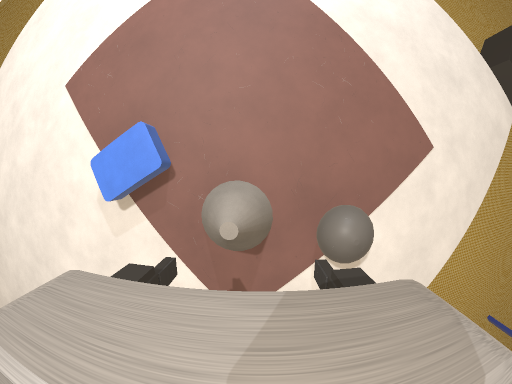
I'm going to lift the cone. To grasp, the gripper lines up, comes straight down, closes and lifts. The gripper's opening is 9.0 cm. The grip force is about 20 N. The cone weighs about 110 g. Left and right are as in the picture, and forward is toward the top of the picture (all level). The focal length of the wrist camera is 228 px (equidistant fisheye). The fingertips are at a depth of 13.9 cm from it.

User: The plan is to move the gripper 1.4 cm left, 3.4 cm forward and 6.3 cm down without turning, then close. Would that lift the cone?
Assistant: No.
